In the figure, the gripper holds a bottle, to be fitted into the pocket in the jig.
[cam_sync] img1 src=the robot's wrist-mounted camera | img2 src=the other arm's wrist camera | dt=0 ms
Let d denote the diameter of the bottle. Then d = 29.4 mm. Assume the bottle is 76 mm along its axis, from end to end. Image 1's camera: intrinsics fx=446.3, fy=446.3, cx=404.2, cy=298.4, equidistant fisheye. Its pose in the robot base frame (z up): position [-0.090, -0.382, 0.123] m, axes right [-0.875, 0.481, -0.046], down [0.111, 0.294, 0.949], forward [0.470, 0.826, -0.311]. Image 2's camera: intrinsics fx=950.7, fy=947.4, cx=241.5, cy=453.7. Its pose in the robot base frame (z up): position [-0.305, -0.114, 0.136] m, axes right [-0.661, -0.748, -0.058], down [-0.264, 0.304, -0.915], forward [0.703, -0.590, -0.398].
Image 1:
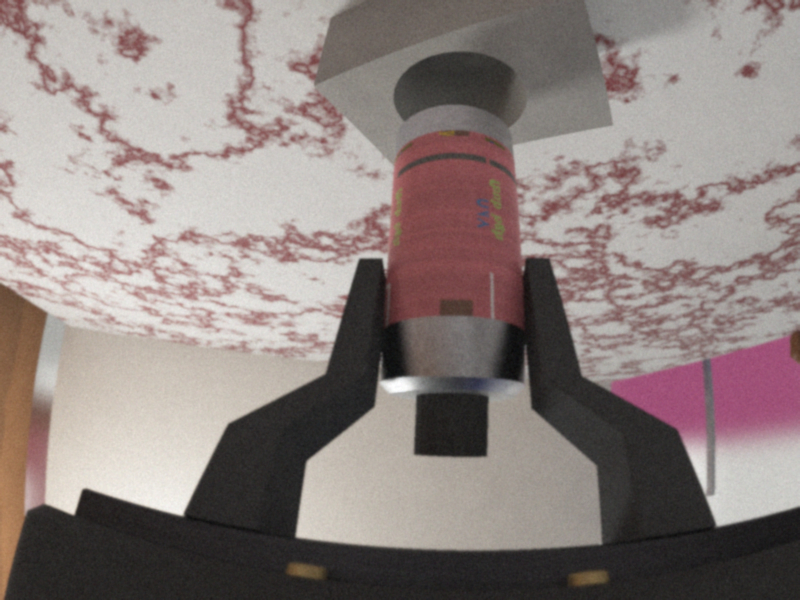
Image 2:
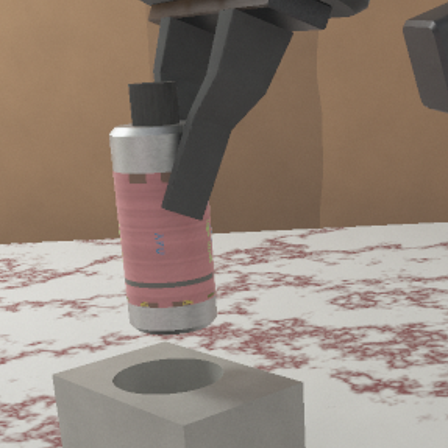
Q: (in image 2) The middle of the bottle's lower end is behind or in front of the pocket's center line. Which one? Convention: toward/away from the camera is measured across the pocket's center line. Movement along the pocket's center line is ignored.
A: behind

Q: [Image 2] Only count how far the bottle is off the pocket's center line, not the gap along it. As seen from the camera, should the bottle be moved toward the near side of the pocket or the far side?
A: near

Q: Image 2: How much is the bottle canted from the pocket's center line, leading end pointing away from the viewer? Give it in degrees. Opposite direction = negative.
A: 0
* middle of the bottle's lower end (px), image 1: (454, 137)
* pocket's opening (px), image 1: (460, 101)
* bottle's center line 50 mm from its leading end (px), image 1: (453, 330)
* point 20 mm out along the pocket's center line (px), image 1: (461, 156)
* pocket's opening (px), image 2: (168, 375)
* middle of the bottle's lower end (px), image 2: (173, 324)
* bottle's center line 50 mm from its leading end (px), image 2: (160, 170)
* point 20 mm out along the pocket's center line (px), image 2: (163, 318)
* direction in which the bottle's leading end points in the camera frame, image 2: [0.06, 0.92, 0.40]
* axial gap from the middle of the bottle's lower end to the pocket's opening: 17.0 mm
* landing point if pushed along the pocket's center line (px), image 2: (178, 372)
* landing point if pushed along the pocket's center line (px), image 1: (453, 91)

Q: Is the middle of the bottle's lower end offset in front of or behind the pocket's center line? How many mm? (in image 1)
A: in front, 4.0 mm

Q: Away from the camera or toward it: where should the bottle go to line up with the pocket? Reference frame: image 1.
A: Away from it

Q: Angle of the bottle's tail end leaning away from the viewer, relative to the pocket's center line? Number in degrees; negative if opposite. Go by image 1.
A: 0
